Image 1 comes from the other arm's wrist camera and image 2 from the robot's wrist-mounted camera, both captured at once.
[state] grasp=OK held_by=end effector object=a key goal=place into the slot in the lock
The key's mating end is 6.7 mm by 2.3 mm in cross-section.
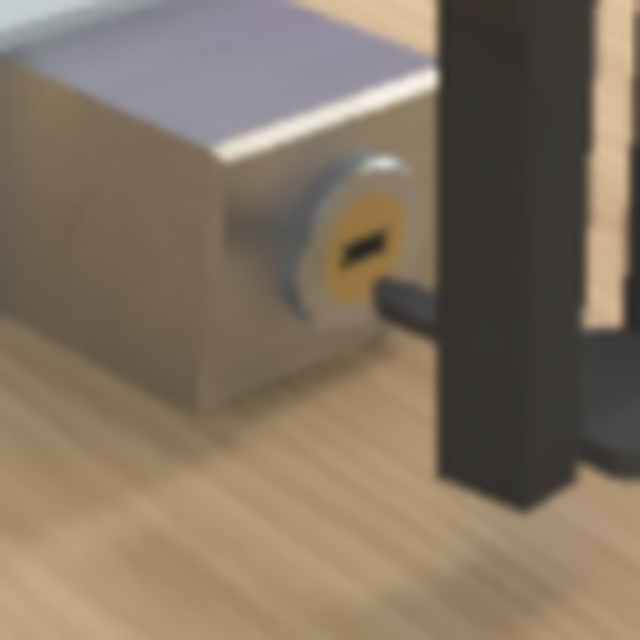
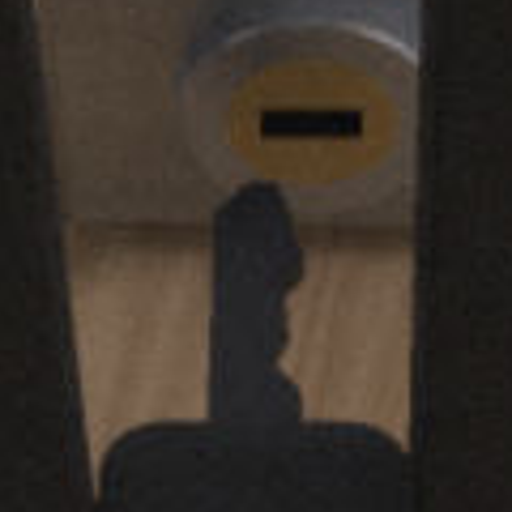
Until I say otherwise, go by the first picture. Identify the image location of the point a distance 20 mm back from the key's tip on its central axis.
(522, 356)

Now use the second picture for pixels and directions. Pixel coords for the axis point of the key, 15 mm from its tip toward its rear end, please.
(258, 352)

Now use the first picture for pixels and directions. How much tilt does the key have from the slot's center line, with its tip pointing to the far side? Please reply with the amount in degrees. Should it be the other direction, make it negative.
0

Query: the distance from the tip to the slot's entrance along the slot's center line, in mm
5.2

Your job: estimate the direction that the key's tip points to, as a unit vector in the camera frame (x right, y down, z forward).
[-0.71, -0.28, 0.65]

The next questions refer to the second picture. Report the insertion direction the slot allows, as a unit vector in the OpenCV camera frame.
[0.01, -0.84, 0.54]

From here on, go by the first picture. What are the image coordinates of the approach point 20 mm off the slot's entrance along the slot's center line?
(506, 313)

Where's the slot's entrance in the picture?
(364, 248)

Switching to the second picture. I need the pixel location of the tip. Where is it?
(262, 192)

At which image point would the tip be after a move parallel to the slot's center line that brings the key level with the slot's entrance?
(263, 139)

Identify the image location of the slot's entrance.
(311, 123)

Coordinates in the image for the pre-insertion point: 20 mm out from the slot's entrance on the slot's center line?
(309, 334)

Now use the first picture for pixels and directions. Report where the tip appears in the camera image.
(377, 288)

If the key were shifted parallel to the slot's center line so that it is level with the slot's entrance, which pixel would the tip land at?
(341, 271)

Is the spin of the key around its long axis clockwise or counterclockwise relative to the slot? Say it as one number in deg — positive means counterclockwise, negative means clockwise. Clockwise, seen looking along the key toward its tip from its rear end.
1

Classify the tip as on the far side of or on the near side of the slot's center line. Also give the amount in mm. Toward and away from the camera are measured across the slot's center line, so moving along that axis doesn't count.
2.0 mm to the near side

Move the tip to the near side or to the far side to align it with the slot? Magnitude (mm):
2.0 mm to the far side

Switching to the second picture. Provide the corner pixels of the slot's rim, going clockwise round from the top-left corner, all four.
(260, 107), (363, 109), (362, 139), (260, 137)
